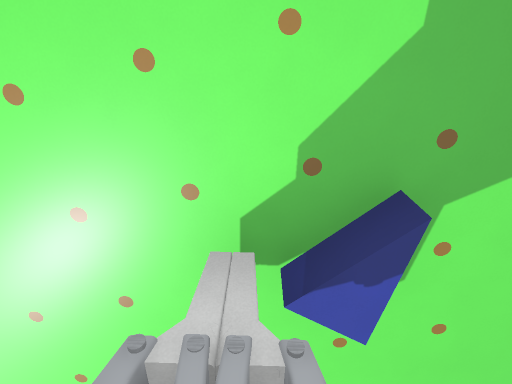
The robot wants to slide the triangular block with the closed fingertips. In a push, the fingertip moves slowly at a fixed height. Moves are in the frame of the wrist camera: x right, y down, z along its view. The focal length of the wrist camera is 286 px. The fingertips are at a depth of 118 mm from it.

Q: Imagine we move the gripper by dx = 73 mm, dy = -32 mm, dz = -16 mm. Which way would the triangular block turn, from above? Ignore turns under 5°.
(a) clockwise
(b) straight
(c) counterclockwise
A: a
